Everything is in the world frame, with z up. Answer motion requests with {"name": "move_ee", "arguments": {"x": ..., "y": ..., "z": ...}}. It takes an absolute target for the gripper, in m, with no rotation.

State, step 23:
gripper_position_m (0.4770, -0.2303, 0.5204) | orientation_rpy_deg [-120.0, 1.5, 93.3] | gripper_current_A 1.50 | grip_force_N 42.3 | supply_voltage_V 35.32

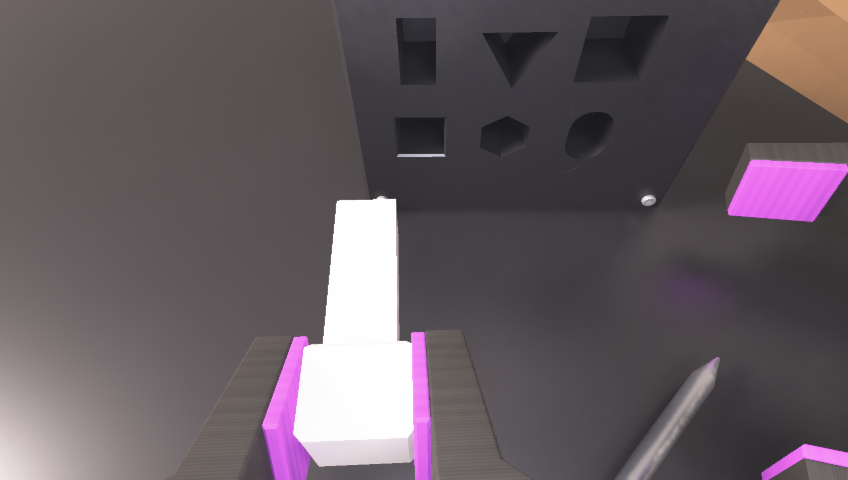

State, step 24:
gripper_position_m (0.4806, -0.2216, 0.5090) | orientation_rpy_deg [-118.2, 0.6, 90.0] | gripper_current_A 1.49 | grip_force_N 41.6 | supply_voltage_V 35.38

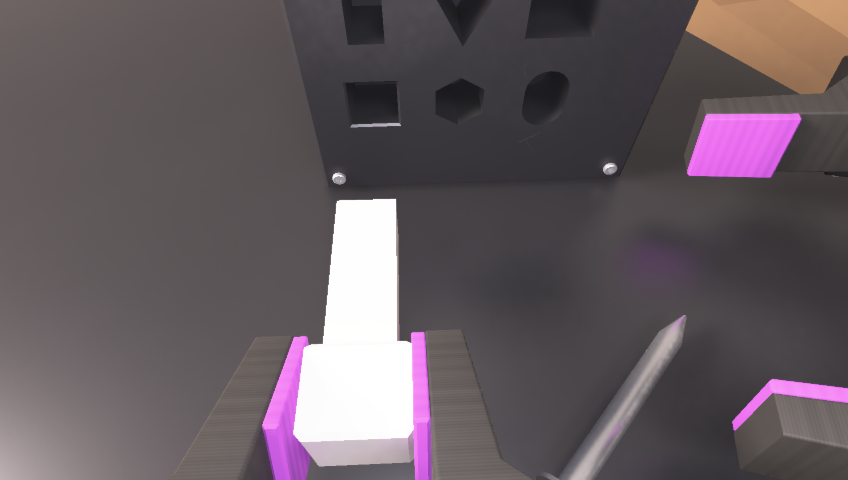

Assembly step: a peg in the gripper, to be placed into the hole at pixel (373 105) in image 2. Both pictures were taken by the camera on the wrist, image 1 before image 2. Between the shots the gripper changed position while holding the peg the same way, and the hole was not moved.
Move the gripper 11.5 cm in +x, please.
{"name": "move_ee", "arguments": {"x": 0.5956, "y": -0.2216, "z": 0.5090}}
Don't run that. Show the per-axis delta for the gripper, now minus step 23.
(0.0036, 0.0087, -0.0114)
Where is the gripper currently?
(0.4806, -0.2216, 0.5090)
